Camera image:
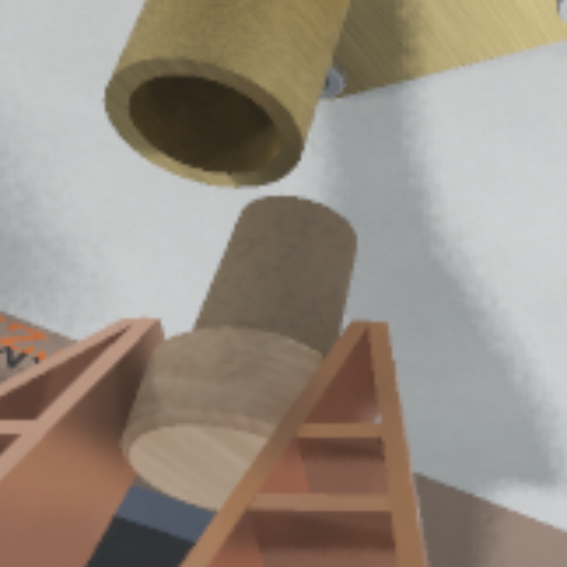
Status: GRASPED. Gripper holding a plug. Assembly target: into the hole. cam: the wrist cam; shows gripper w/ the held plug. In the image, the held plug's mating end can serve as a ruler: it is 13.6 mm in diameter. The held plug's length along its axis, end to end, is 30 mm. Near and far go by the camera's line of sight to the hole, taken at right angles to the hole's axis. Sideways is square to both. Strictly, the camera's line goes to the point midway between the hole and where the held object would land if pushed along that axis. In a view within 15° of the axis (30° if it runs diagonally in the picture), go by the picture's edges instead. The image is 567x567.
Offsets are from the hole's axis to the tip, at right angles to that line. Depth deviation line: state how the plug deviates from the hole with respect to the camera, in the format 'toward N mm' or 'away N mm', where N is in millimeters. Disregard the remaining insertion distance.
away 6.9 mm

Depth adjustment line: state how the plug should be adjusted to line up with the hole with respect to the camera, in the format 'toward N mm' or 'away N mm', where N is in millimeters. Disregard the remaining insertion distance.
toward 6.9 mm

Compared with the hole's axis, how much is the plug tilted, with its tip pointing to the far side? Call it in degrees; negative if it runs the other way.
0

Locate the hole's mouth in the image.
(205, 126)

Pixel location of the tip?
(299, 232)

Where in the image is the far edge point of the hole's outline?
(193, 167)

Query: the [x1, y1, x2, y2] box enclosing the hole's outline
[128, 74, 280, 173]

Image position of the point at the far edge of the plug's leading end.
(287, 262)

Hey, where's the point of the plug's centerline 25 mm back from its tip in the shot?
(239, 429)

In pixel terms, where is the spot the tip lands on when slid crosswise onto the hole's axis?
(193, 157)

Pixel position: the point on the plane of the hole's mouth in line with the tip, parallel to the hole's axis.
(308, 202)

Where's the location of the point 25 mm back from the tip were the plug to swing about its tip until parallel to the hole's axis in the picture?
(239, 429)
